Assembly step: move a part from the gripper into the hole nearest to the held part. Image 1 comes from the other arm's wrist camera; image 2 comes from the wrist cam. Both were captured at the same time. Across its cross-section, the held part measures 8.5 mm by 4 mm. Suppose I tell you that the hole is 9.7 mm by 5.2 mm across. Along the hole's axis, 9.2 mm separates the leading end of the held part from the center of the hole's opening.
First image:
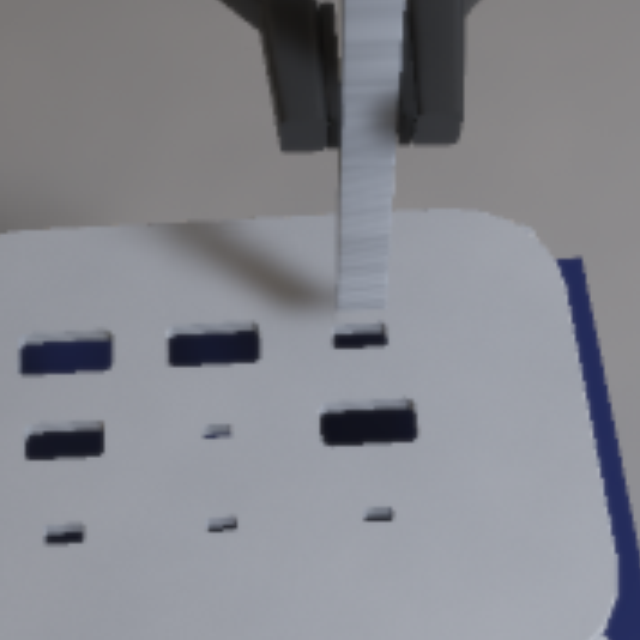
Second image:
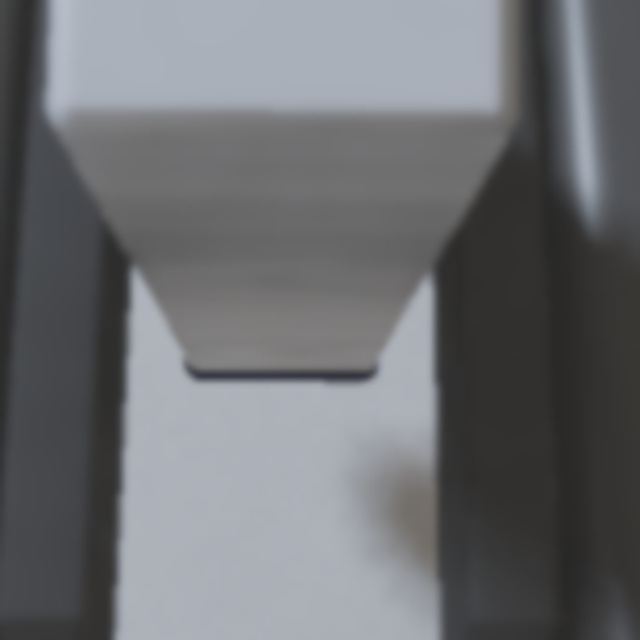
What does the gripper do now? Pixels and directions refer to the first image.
It's lined up and straight, so guide it straight in.
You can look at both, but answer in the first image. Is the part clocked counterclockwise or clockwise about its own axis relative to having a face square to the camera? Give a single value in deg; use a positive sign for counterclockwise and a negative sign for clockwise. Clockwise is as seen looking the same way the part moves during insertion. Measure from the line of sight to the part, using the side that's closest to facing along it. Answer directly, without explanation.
7
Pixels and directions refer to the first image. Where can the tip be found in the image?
(360, 302)
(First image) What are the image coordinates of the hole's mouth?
(359, 335)
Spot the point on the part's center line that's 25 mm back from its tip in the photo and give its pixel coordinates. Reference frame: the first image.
(364, 207)
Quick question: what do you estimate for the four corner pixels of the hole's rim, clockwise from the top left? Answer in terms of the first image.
(330, 325), (385, 322), (388, 346), (333, 349)
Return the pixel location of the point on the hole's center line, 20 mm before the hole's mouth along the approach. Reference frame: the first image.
(362, 265)
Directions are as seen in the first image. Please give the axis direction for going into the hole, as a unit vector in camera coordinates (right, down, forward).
[-0.02, 0.57, 0.82]
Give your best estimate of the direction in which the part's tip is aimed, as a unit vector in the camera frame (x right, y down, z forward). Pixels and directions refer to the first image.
[-0.02, 0.56, 0.83]
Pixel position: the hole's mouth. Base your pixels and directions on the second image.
(282, 327)
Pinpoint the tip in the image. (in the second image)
(282, 323)
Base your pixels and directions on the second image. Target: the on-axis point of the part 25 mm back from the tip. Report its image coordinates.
(282, 272)
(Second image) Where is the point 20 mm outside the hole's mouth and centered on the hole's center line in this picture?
(283, 292)
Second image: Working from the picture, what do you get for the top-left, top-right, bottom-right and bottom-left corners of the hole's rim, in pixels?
(183, 271), (382, 273), (382, 383), (181, 382)
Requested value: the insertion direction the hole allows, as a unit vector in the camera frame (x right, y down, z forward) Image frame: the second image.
[-0.02, 0.29, 0.96]
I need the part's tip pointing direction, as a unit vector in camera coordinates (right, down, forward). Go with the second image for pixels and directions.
[-0.02, 0.29, 0.96]
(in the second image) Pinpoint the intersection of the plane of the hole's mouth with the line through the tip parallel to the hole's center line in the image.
(282, 337)
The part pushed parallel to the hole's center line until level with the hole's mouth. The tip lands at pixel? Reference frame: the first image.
(359, 333)
